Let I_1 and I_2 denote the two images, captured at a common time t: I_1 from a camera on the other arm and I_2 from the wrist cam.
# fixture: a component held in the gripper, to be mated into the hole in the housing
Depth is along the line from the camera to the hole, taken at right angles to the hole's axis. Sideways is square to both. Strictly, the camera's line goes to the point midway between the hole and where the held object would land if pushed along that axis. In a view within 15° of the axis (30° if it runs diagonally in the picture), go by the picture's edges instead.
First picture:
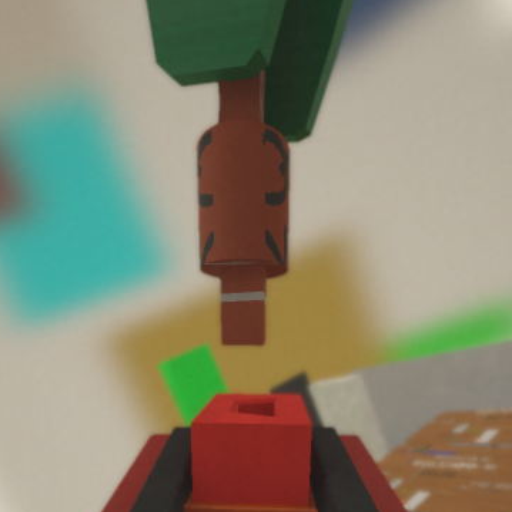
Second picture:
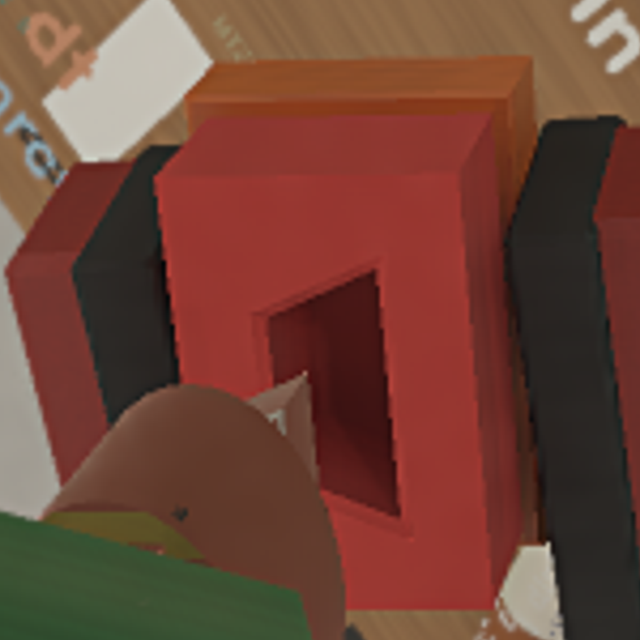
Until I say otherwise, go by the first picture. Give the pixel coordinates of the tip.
(244, 345)
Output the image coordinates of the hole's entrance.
(255, 406)
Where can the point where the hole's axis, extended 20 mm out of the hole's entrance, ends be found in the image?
(256, 301)
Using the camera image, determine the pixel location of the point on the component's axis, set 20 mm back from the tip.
(244, 230)
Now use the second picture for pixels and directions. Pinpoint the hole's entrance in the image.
(329, 401)
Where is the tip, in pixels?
(264, 501)
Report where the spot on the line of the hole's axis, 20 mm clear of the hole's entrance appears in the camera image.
(263, 519)
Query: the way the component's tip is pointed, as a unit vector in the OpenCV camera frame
[0.10, -0.47, 0.88]
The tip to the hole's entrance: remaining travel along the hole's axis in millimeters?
12.0 mm
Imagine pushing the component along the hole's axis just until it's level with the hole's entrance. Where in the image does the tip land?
(304, 431)
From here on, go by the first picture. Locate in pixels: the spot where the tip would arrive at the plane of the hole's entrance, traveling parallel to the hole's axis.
(244, 407)
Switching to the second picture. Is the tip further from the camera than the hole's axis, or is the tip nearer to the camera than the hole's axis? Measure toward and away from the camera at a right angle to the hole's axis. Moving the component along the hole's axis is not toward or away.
further
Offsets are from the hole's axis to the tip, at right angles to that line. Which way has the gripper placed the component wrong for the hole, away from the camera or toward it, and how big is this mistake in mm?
Away from the camera, 2.8 mm.
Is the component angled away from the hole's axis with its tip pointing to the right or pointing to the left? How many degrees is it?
1.2° right
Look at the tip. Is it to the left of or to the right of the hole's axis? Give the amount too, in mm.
0.5 mm left
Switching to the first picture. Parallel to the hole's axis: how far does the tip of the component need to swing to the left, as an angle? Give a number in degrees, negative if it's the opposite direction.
0.4
